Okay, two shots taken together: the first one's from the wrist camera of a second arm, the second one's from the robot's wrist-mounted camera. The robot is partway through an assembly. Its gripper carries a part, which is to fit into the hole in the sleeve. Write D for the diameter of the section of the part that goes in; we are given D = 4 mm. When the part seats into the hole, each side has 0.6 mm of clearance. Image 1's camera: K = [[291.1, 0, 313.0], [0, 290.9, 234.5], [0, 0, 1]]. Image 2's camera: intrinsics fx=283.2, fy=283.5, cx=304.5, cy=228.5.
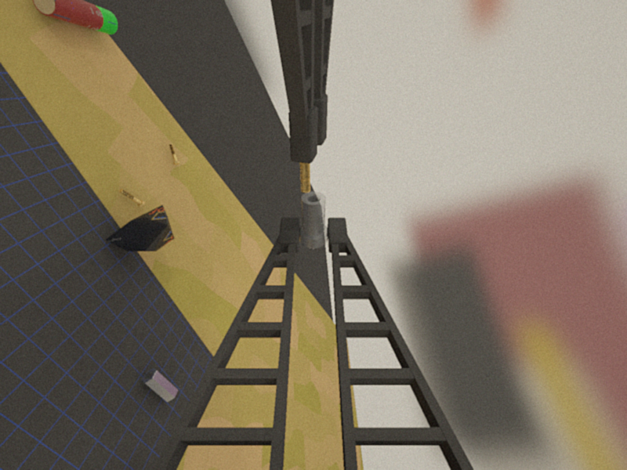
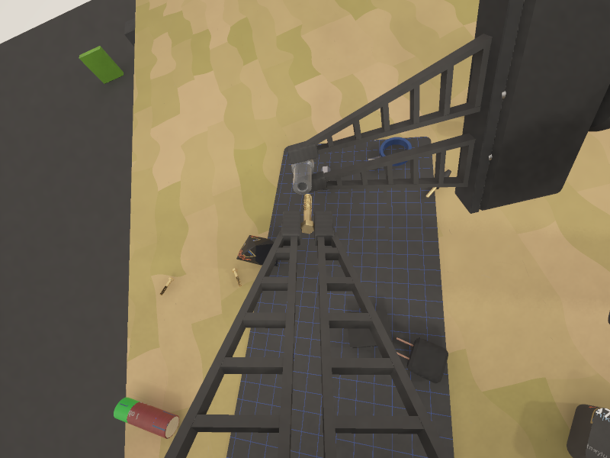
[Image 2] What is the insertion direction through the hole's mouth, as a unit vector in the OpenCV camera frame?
[0.01, -0.70, 0.71]
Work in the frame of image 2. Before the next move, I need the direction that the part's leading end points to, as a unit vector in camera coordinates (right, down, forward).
[0.01, -0.70, 0.71]
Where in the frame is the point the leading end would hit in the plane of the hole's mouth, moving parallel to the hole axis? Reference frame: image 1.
[305, 200]
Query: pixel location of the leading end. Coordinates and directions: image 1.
[305, 190]
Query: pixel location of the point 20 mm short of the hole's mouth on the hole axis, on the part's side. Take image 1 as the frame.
[313, 153]
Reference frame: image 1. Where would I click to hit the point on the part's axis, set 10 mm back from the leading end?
[305, 168]
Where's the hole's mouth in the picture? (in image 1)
[313, 197]
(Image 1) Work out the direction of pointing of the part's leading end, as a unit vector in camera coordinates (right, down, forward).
[0.00, 0.76, 0.64]
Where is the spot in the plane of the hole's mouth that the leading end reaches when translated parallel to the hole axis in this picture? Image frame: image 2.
[307, 190]
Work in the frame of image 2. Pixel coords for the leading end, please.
[307, 196]
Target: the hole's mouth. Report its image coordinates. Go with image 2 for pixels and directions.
[302, 187]
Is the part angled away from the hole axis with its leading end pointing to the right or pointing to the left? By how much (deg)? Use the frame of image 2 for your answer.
0 degrees
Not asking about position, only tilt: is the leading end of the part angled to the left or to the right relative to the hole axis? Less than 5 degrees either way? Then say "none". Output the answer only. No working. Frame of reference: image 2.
none
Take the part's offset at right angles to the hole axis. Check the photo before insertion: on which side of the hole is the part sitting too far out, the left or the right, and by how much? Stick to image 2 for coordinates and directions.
The right, 3.1 mm
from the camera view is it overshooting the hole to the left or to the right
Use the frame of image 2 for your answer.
to the right
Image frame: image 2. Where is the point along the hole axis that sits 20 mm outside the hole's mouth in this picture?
[301, 211]
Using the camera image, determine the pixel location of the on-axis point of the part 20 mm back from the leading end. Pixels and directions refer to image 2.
[307, 222]
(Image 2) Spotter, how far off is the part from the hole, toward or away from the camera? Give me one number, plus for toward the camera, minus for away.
-2.4 mm
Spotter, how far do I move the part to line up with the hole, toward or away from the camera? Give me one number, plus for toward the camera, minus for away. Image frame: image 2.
+2.4 mm
